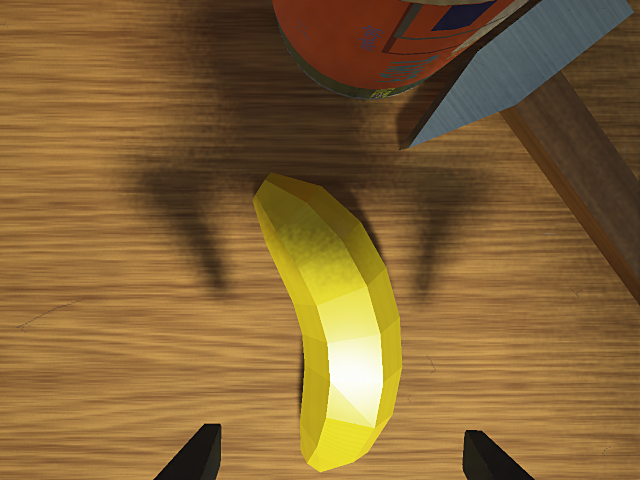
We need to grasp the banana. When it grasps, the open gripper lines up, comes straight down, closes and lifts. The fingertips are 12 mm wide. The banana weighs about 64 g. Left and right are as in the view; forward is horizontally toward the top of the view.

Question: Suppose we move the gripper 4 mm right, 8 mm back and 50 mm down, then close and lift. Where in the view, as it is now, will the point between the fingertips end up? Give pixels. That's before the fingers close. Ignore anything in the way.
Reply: [347, 395]

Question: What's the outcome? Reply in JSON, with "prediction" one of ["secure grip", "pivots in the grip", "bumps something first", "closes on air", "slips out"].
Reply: {"prediction": "secure grip"}

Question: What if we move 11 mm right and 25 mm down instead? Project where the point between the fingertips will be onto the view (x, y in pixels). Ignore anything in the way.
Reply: [374, 406]

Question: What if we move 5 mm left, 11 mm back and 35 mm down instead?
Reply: [321, 424]
